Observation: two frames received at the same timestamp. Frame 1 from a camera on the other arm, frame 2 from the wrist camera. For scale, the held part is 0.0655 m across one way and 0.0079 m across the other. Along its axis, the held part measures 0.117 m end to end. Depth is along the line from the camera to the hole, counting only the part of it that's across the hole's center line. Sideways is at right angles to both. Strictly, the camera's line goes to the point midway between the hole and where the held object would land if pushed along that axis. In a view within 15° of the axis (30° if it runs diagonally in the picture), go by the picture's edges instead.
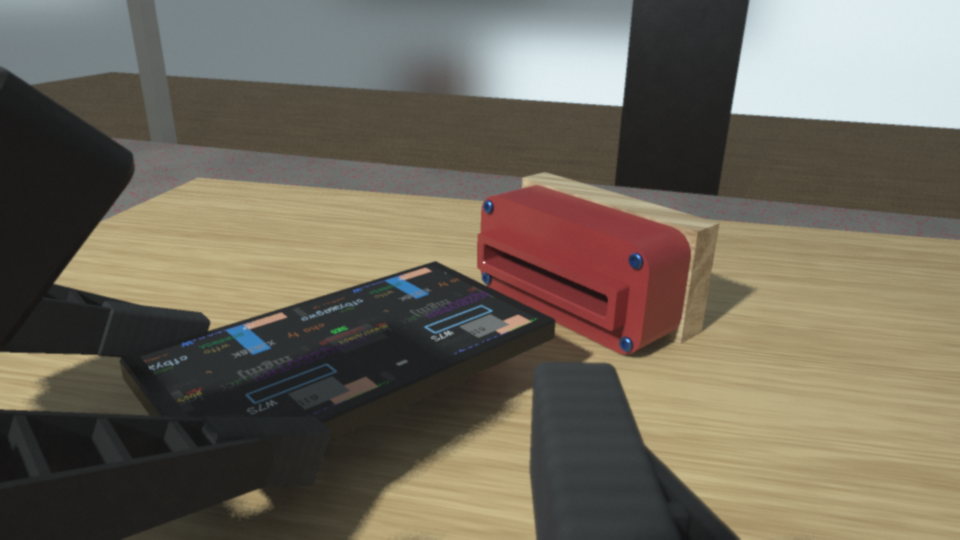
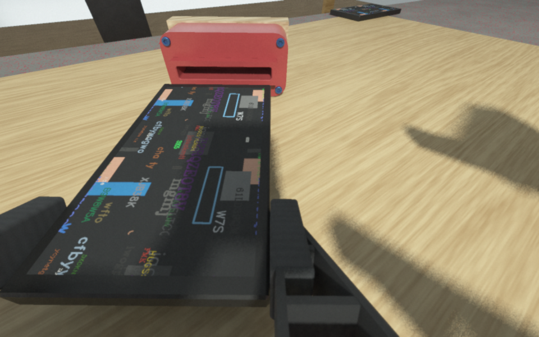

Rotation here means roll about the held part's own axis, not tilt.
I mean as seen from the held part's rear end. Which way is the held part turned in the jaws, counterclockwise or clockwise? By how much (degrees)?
0 degrees
